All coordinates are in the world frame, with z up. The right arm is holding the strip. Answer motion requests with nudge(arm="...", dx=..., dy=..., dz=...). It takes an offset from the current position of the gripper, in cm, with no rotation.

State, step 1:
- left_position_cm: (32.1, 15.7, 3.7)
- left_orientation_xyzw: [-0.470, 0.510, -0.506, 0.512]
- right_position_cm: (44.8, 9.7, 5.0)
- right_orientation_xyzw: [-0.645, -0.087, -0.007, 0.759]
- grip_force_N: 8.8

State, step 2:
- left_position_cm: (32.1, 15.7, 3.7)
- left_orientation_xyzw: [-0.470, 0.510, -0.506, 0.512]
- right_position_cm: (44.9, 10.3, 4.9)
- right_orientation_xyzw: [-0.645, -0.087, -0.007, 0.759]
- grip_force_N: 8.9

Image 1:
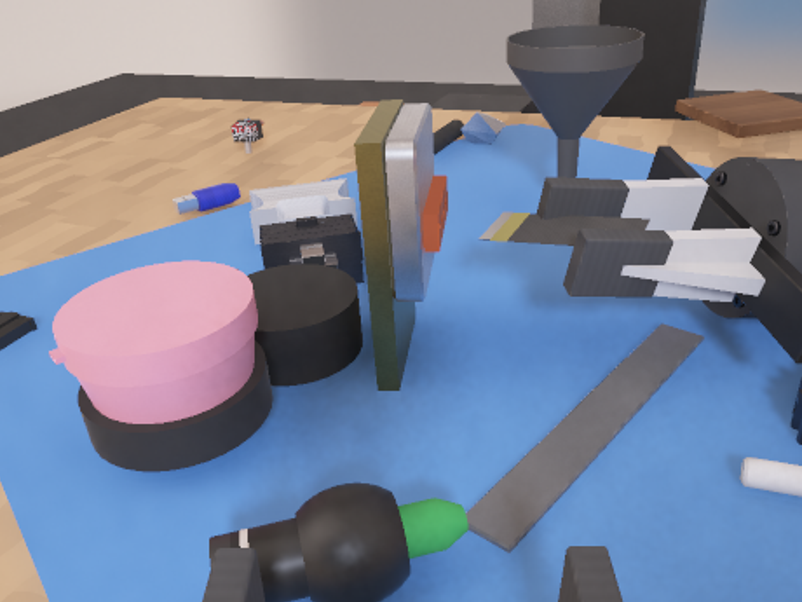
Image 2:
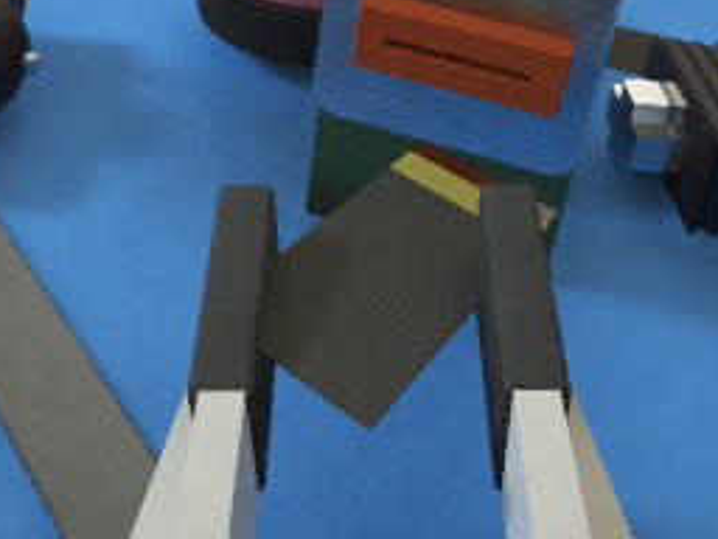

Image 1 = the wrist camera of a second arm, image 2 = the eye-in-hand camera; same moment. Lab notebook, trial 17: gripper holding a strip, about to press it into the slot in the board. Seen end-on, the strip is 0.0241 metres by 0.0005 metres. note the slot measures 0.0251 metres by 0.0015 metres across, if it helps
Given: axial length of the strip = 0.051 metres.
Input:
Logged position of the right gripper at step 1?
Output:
(44.8, 9.7, 5.0)
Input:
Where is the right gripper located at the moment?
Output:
(44.9, 10.3, 4.9)
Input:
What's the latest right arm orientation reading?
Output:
[-0.645, -0.087, -0.007, 0.759]
